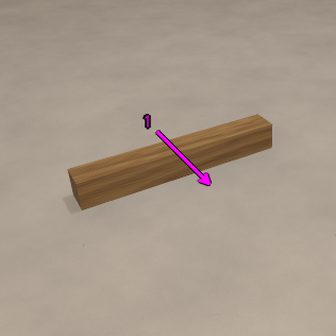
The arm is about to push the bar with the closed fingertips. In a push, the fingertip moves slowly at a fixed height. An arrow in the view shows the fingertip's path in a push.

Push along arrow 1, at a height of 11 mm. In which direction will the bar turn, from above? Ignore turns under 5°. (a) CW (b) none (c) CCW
a
